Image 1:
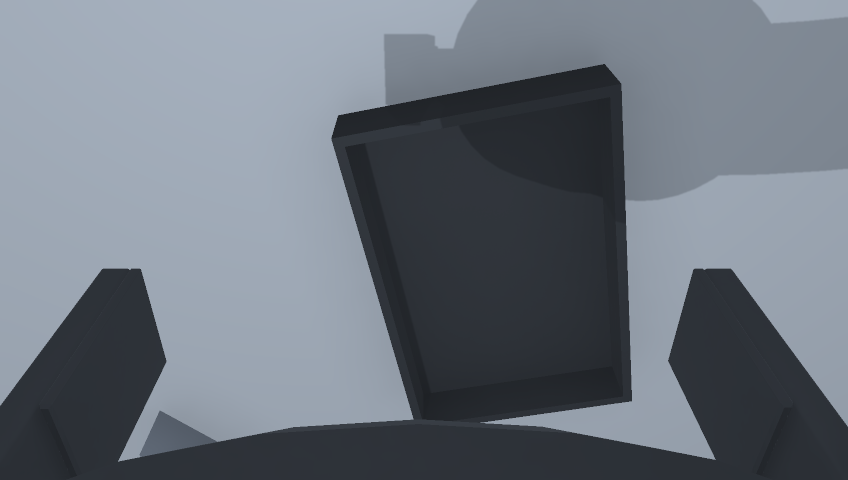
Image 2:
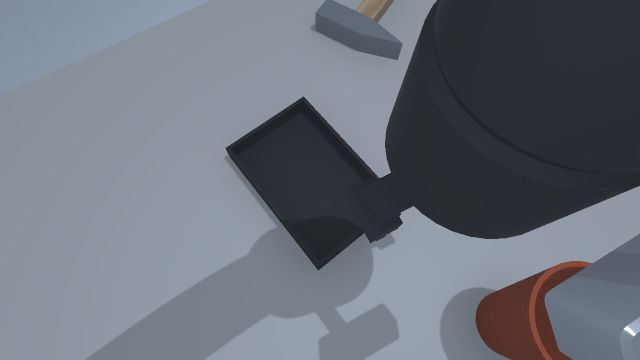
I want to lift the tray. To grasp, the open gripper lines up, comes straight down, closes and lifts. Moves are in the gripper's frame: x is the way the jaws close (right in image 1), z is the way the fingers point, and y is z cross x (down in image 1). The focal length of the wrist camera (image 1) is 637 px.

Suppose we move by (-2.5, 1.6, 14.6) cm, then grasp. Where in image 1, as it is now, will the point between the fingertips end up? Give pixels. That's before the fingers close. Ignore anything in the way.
(346, 95)

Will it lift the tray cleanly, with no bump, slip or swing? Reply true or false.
false

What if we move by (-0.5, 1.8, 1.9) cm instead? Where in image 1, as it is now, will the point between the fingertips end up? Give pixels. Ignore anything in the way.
(393, 325)

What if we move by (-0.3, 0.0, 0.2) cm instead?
(396, 308)
